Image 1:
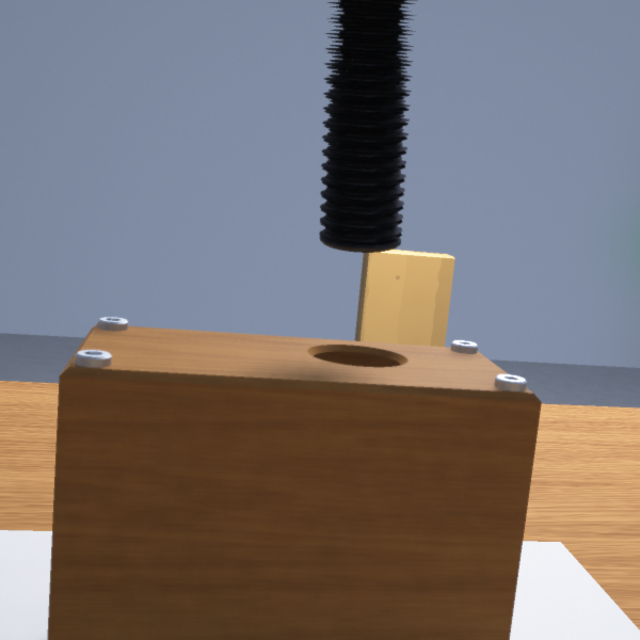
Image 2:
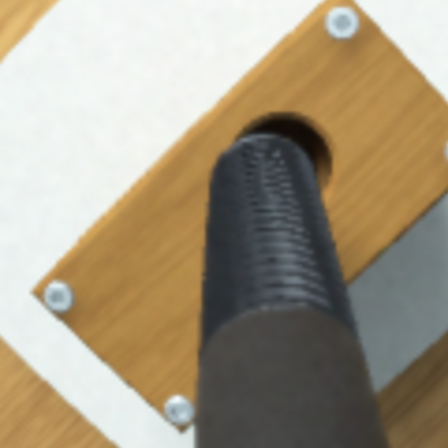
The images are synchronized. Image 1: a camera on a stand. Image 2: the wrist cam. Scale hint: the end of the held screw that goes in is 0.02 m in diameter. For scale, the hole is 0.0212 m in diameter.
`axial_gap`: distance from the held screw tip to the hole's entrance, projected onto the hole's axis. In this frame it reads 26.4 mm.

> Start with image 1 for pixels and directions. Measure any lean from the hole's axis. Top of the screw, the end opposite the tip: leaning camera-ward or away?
Camera-ward
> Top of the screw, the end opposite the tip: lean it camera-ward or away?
Away
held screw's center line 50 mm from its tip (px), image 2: (276, 322)
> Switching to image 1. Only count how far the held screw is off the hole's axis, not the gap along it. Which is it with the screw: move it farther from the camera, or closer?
Move it closer to the camera, 3 mm.
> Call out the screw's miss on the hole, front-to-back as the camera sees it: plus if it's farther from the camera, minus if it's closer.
+3 mm
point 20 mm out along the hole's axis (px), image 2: (283, 185)
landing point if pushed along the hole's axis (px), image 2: (267, 159)
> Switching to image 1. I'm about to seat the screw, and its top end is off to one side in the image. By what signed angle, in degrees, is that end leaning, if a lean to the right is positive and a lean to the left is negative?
-3°
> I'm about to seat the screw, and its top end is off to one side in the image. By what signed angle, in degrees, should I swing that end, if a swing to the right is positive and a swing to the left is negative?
3°
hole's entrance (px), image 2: (283, 167)
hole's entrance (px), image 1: (357, 355)
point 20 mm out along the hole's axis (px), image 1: (366, 271)
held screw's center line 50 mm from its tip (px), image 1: (371, 19)
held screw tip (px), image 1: (360, 242)
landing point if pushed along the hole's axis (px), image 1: (349, 351)
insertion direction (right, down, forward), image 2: [-0.09, -0.12, 0.99]
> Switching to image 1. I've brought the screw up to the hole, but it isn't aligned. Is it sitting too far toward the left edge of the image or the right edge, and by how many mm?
The left edge, 2 mm
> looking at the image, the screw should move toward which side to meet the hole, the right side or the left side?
the right side
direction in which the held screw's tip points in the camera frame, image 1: [-0.06, 0.94, 0.33]
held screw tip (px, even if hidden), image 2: (263, 183)
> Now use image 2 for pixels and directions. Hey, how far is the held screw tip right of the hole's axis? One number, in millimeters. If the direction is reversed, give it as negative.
-3
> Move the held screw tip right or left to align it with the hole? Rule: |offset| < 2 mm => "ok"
right
